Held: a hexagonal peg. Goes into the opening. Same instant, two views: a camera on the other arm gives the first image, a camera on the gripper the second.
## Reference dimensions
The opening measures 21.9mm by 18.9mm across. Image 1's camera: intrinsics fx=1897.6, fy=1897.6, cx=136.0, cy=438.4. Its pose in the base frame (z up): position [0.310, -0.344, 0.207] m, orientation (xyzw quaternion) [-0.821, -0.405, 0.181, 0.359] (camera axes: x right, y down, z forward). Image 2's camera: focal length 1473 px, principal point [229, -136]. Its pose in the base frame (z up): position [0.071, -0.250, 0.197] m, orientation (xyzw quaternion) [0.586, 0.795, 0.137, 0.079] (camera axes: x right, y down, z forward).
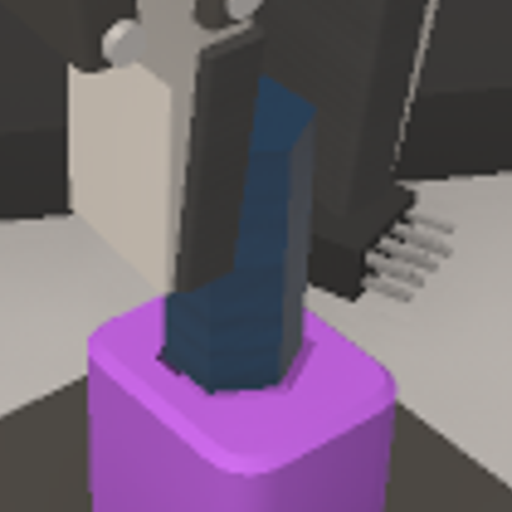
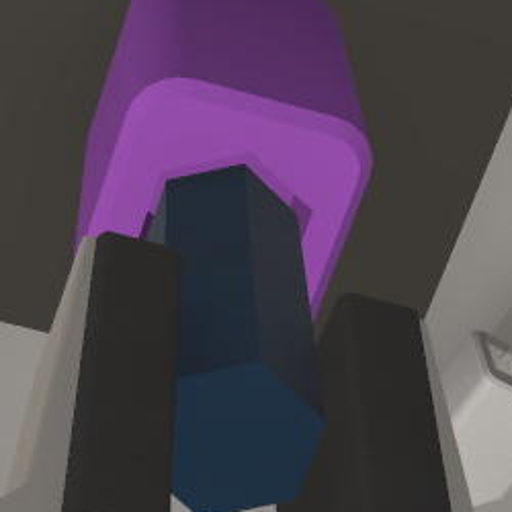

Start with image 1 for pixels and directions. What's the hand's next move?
It's lined up and straight, so slide it straight in.
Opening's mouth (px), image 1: [236, 351]
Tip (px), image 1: [233, 351]
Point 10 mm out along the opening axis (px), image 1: [238, 292]
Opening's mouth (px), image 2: [223, 230]
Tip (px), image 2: [220, 230]
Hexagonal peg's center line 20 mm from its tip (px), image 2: [224, 332]
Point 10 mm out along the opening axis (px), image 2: [226, 278]
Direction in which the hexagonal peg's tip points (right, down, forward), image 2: [-0.03, -0.31, 0.95]
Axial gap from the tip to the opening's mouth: 0.2 mm
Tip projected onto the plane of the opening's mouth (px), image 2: [220, 229]
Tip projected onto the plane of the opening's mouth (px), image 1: [233, 352]
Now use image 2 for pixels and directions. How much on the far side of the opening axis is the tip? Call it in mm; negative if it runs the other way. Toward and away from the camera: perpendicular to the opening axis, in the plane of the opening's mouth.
-0.1
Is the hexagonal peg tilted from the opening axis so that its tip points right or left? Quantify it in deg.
0°
